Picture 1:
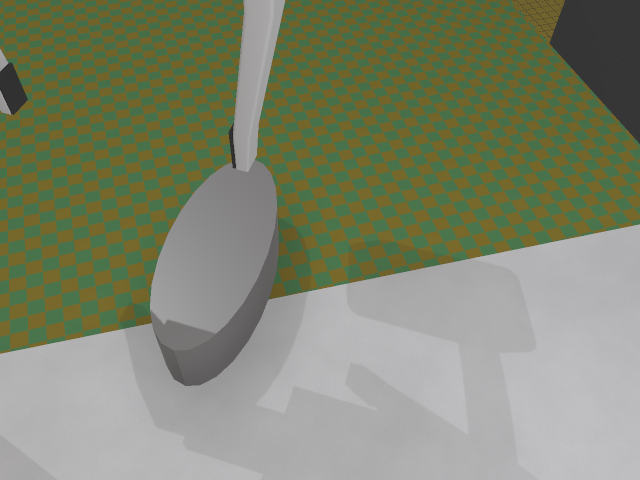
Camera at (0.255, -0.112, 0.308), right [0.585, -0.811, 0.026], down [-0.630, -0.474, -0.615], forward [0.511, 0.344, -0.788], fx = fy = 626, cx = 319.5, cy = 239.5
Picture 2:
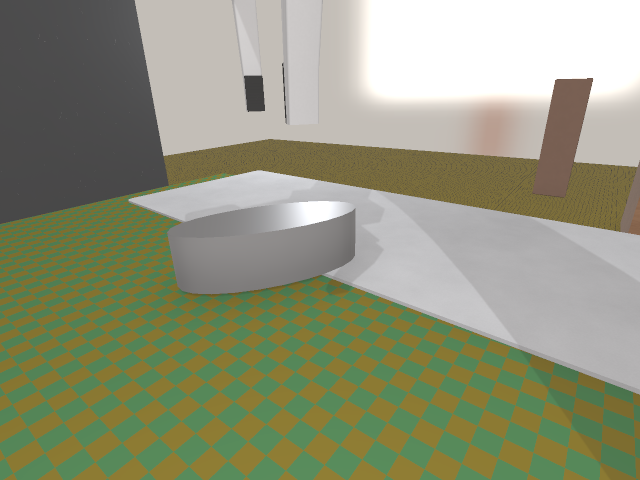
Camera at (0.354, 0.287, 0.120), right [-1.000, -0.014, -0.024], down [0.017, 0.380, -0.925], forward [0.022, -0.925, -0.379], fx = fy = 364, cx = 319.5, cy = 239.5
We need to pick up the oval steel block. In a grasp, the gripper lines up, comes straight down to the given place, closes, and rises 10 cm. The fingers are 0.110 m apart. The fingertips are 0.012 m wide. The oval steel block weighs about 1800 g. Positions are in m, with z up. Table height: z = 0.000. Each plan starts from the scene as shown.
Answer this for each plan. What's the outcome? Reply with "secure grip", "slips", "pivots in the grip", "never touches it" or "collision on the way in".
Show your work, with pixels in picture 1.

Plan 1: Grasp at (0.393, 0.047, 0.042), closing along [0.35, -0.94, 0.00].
Open fingertips: (121, 220) and (315, 266)
Their height above the table: 0.042 m
Way in: clear.
Between the pads: nothing. They close 0.003 m short of it.
Answer: never touches it

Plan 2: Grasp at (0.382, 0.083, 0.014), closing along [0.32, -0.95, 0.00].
Open fingertips: (76, 231) and (250, 278)
Their height above the table: 0.014 m
Way in: a finger hits the oval steel block at (244, 259).
Answer: collision on the way in
